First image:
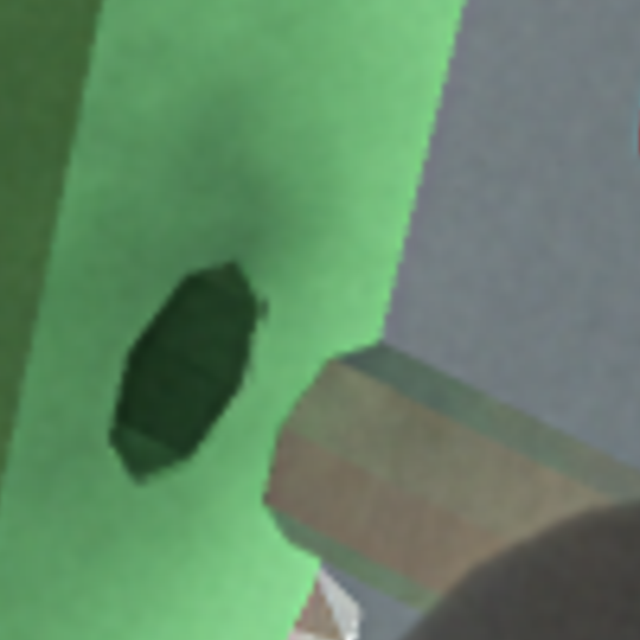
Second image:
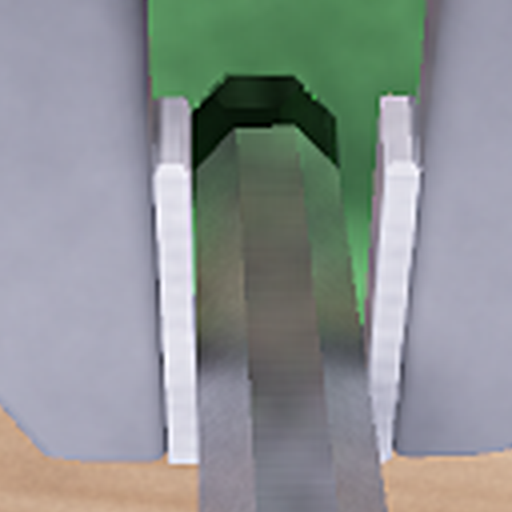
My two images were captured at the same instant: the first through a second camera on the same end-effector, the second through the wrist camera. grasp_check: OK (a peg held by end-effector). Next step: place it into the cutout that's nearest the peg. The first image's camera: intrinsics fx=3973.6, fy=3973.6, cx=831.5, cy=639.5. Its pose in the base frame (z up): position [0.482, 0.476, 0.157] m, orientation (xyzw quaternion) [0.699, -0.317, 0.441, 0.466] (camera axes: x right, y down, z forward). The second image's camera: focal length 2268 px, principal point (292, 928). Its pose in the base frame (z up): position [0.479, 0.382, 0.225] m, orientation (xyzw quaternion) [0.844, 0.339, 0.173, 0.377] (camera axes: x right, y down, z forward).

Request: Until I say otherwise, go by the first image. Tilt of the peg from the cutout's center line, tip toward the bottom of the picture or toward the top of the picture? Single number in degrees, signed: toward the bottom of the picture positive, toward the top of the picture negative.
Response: 0.0
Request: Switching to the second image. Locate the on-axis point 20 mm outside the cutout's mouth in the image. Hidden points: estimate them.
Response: (269, 292)
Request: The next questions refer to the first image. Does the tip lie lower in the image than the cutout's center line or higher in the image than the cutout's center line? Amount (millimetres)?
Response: Higher, 0.1 mm
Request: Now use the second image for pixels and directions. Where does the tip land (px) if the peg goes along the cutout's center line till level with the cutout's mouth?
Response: (263, 152)
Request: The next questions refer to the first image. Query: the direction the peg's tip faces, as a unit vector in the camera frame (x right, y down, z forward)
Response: [-0.84, -0.43, 0.33]
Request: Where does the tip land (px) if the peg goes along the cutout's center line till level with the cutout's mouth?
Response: (189, 368)
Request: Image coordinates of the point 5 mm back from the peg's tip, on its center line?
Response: (430, 491)
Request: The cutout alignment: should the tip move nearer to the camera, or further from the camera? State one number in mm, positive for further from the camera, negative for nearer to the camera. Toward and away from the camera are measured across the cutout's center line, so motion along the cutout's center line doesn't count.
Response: 0.2
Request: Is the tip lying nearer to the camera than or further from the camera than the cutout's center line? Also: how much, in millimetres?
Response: Nearer, 0.2 mm
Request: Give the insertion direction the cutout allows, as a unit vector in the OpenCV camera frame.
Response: [-0.84, -0.42, 0.33]
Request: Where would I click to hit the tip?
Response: (328, 439)
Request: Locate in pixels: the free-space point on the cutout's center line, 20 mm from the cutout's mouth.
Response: (600, 581)
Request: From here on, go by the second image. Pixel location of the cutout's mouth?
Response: (259, 154)
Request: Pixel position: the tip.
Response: (266, 197)
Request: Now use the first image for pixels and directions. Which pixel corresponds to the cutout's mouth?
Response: (190, 372)
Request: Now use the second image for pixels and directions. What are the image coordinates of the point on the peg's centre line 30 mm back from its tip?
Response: (284, 438)
